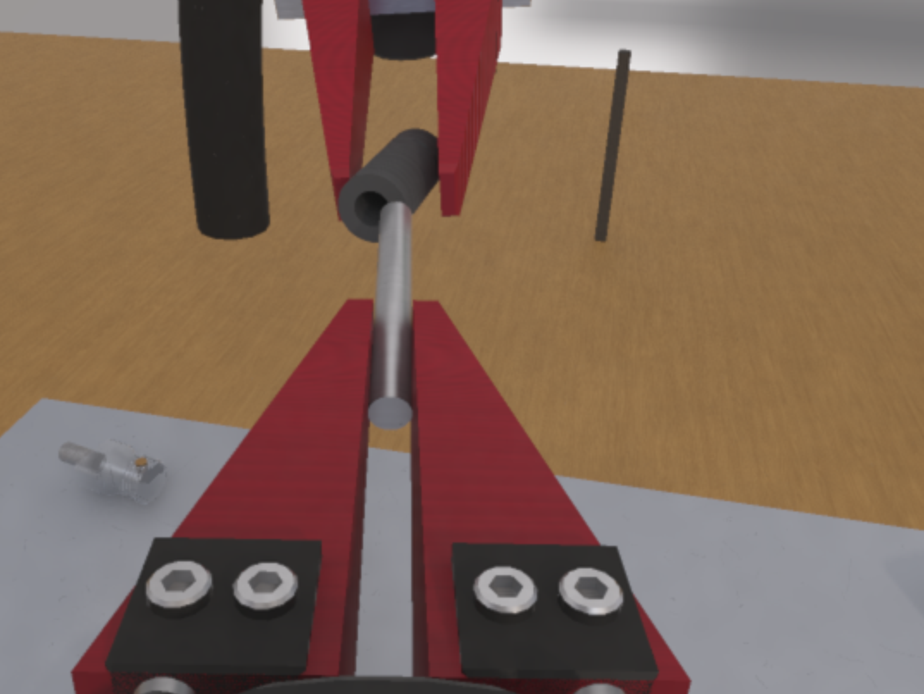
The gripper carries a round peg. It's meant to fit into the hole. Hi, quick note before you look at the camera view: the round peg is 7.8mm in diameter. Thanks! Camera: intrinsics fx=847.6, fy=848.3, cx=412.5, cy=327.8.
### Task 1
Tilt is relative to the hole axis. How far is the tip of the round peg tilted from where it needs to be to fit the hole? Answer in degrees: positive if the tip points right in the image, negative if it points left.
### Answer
-15°
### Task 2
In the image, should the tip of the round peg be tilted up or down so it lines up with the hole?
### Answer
down
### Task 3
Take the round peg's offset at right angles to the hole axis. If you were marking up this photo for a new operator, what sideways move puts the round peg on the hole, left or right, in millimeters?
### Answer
Left, 7 mm
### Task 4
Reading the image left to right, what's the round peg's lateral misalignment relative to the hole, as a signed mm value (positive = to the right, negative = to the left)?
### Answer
+7 mm
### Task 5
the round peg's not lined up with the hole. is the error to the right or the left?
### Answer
to the right
